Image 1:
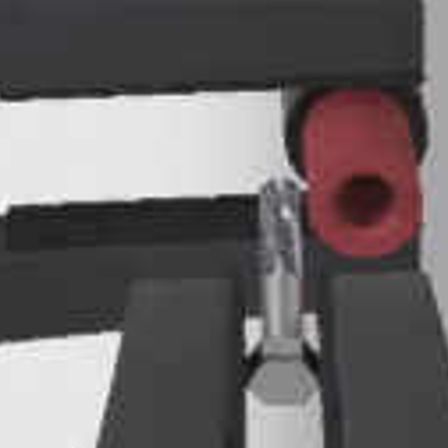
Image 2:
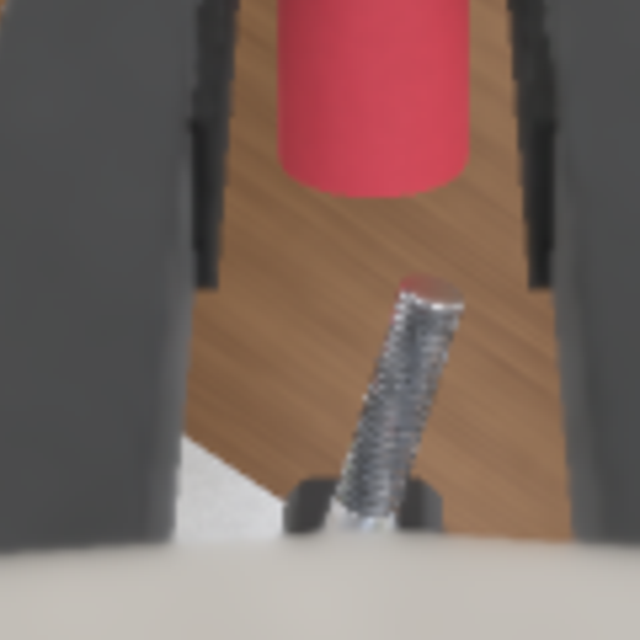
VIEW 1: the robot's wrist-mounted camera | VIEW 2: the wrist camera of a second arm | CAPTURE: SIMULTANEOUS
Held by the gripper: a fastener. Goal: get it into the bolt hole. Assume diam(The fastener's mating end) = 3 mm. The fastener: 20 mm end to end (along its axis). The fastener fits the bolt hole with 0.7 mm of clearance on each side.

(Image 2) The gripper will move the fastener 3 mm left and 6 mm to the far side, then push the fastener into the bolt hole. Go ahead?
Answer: No. Swing the fastener's tail end 16 degrees right, pivoting on its tip. Then make that move, and slide it straight in.
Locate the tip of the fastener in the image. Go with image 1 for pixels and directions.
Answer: [279, 191]
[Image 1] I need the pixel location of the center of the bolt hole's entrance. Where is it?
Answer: [365, 204]
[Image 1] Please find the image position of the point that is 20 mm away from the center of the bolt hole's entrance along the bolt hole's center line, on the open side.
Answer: [382, 322]
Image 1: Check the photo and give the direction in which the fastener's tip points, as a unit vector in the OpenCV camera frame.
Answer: [0.00, -0.65, 0.76]
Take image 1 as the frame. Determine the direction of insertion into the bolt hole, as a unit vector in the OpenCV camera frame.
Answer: [-0.01, -0.42, 0.91]
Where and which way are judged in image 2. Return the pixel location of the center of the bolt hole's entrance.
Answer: [373, 155]
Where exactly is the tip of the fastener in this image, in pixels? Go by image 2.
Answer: [434, 289]
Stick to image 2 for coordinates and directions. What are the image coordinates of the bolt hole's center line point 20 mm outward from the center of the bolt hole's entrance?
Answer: [373, 545]
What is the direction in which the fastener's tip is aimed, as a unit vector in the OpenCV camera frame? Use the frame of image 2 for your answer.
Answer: [0.27, -0.92, -0.30]
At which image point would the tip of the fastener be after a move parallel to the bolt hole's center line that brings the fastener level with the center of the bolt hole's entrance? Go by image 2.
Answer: [434, 220]
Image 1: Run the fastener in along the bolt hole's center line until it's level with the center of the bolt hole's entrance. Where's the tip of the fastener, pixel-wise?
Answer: [278, 173]
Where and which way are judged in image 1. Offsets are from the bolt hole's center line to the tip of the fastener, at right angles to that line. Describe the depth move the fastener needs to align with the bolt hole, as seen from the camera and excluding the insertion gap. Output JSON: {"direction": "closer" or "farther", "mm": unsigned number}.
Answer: {"direction": "farther", "mm": 3}
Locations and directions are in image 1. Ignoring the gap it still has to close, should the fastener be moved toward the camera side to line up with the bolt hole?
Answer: No
